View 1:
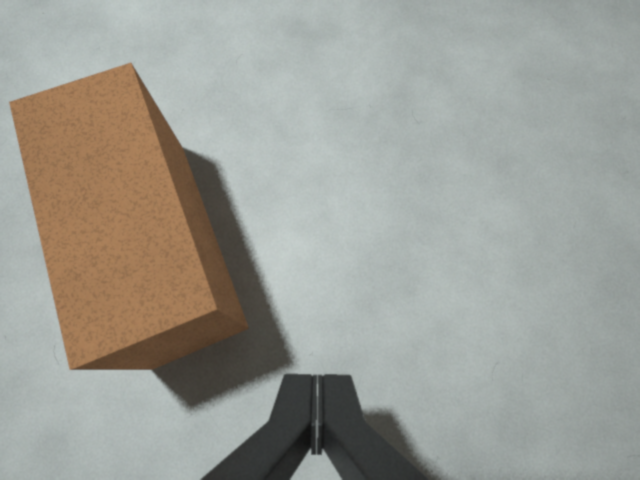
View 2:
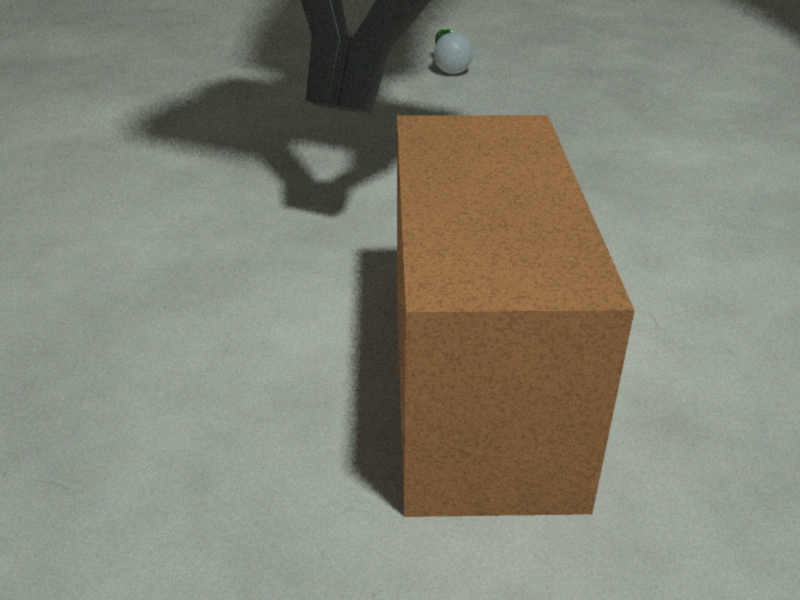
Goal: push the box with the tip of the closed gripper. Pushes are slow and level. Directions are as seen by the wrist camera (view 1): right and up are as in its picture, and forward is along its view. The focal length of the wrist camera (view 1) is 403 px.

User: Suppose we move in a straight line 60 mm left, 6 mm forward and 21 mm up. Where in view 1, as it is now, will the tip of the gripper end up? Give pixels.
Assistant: [129, 315]

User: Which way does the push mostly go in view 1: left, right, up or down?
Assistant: left

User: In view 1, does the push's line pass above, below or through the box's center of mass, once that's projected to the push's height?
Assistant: Below it

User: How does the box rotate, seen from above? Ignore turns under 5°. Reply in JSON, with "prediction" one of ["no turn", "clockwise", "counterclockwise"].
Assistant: {"prediction": "clockwise"}
